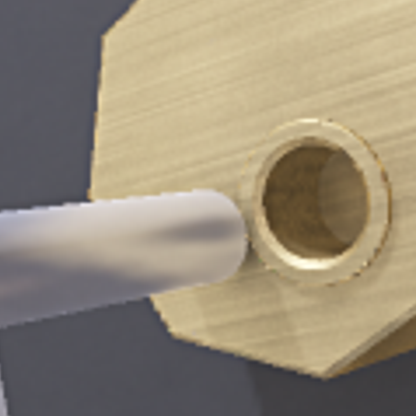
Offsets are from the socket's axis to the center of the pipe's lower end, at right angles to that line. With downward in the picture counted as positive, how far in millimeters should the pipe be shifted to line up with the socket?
-3.2 mm

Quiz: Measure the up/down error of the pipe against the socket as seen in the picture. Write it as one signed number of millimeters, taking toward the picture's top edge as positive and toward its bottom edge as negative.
-3.2 mm

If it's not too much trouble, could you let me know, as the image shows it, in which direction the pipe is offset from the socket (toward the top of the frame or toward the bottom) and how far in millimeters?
Toward the bottom of the frame, 3.2 mm

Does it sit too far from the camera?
Yes.

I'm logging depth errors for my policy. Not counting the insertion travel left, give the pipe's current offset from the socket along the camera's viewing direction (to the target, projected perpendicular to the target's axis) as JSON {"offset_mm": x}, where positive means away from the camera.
{"offset_mm": 22.0}
